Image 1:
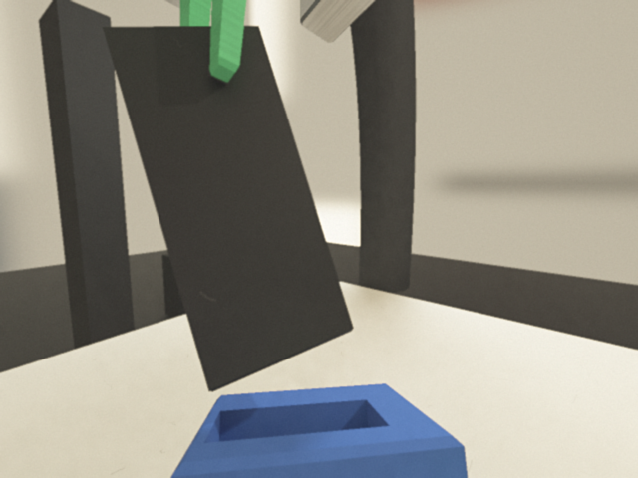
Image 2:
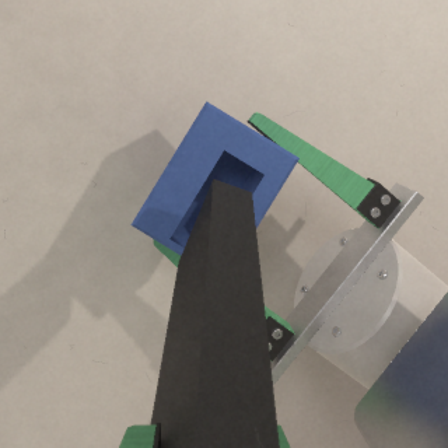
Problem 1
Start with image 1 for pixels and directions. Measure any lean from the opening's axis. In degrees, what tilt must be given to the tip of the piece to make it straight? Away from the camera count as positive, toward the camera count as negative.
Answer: -7.2°
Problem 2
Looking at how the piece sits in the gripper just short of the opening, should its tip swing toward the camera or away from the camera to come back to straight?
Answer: Its tip should swing 7.2° toward the camera.
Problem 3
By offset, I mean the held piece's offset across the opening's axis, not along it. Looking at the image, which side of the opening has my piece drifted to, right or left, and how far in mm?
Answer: Left, 4 mm
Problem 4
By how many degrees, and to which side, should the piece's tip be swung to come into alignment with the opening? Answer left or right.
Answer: 16.5 degrees, left
